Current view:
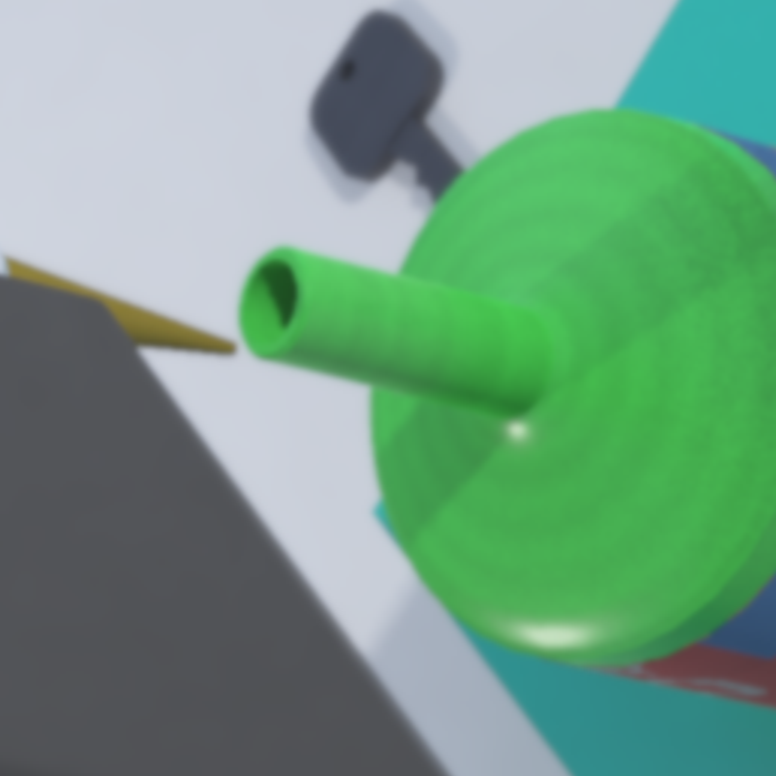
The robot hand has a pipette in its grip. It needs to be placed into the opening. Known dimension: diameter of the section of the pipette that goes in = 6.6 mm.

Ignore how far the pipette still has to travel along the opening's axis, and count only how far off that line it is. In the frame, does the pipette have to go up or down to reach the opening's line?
It has to go up in the frame.
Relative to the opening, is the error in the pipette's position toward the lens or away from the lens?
Away from the lens
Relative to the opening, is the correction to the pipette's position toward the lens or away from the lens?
Toward the lens
